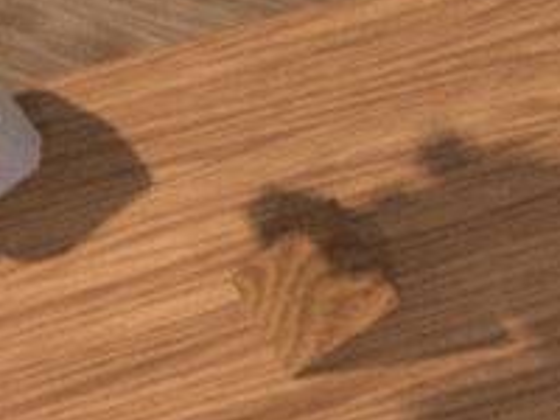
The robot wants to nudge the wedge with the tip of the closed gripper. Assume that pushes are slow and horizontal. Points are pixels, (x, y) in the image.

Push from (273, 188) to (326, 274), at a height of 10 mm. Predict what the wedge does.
It slides along with almost no turn.

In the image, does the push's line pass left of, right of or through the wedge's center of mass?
Through it

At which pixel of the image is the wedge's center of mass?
(328, 279)
